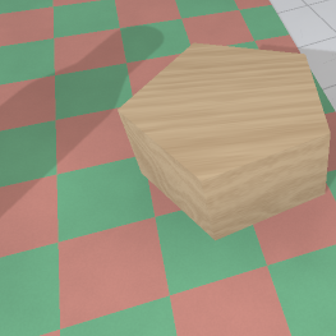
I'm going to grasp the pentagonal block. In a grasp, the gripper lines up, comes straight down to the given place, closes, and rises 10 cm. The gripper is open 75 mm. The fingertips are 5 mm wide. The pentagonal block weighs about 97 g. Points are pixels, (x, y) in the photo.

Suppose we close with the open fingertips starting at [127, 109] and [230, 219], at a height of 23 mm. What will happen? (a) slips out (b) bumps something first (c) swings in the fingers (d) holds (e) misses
d
